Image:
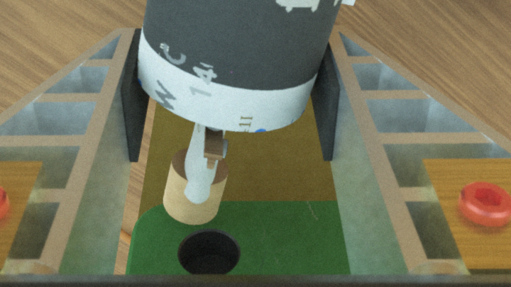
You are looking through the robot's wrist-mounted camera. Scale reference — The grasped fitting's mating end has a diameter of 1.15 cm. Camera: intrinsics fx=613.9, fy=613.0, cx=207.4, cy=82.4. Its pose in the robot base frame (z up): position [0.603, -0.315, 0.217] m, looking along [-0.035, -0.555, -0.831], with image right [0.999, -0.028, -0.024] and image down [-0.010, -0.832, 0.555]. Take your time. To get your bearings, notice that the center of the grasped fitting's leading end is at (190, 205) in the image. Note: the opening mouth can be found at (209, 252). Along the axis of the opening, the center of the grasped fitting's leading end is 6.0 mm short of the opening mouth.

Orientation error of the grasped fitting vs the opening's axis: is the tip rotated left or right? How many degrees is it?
Left, 13°

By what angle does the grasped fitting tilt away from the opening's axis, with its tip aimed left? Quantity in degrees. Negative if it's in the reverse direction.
13

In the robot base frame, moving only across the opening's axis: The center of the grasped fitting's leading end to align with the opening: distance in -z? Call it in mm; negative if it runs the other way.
-7.0

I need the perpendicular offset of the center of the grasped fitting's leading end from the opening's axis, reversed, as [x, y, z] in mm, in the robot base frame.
[3.9, 0.0, 7.0]

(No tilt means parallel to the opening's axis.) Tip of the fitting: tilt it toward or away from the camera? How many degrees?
Away, 2°

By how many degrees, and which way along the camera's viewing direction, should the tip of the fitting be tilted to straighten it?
2° away from the camera

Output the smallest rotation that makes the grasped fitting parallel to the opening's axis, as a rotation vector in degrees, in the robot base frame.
[3, 0, 13]

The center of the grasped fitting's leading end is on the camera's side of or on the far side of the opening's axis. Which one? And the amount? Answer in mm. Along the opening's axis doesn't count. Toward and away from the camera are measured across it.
Far side, 7.2 mm

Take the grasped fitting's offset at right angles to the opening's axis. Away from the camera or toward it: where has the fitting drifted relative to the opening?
Away from it

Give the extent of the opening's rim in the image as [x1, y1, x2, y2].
[179, 230, 238, 276]

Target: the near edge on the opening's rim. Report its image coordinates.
(210, 276)

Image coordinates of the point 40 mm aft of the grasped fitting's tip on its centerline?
(233, 34)

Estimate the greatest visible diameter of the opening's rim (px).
59 px

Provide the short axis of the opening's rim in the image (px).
46 px

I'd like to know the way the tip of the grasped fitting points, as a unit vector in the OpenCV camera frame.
[-0.20, 0.84, 0.50]

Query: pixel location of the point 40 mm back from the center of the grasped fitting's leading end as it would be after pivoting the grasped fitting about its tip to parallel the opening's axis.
(179, 35)

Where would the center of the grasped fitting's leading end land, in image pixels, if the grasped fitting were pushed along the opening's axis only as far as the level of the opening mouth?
(191, 226)

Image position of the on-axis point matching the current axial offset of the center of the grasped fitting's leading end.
(208, 231)

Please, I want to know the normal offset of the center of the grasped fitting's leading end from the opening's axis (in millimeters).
8.0 mm
